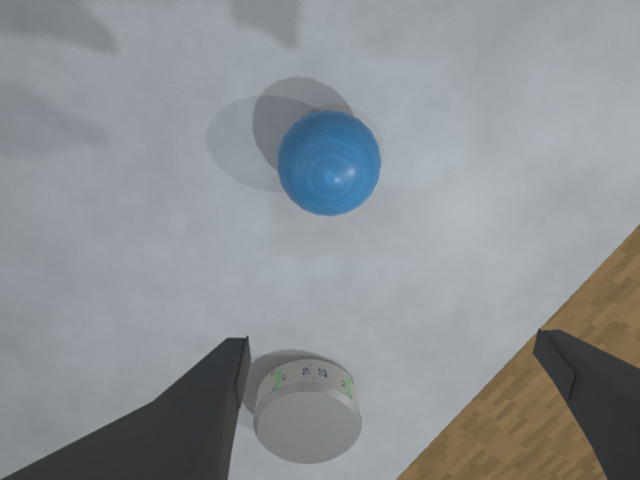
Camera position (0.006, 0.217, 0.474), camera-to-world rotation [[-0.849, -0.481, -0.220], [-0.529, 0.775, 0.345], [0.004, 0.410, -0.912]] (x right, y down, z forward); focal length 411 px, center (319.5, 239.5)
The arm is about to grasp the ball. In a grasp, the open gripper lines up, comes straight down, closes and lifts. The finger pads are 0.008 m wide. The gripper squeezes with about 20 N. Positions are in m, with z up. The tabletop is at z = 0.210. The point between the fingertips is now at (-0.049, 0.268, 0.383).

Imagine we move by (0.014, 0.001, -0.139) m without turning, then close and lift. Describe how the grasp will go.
It's held firmly, and lifts cleanly.

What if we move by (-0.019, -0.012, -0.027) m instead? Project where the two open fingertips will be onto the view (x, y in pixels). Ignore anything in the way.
(328, 294) and (562, 288)

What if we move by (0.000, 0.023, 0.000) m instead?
(212, 400) and (479, 394)
